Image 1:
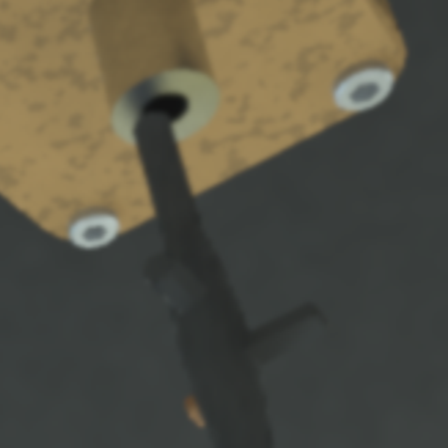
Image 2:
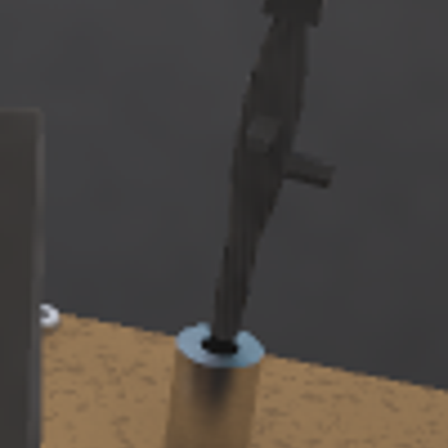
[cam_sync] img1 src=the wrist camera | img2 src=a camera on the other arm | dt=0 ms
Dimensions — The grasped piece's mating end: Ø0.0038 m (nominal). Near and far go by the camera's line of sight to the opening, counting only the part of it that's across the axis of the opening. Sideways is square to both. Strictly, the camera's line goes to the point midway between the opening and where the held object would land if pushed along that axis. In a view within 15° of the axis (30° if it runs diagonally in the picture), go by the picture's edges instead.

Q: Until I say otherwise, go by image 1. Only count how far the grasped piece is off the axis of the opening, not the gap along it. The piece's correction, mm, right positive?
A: 2 mm
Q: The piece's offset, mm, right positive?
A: -2 mm
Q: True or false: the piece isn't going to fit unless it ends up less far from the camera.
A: True
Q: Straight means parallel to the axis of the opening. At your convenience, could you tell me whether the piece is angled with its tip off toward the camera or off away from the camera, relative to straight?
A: Away
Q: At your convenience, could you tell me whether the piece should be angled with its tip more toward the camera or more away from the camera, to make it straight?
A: Toward
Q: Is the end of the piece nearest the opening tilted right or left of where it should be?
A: left
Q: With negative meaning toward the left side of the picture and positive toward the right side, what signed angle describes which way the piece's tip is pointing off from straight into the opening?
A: -2°
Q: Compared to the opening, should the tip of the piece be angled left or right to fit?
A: Right.
